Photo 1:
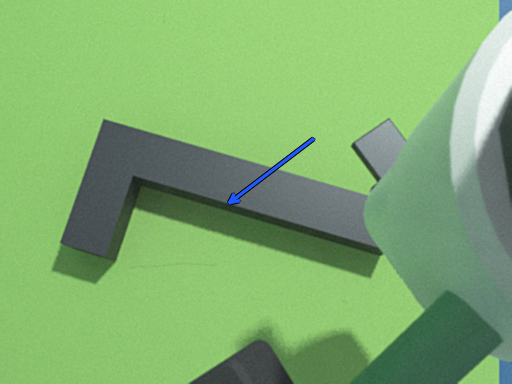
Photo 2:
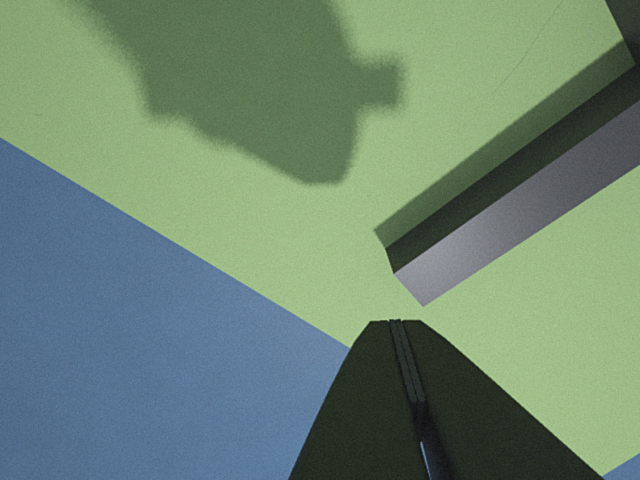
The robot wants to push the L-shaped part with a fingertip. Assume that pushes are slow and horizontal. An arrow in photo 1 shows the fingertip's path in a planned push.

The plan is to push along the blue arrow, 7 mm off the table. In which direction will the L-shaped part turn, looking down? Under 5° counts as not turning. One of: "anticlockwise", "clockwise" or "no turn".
clockwise
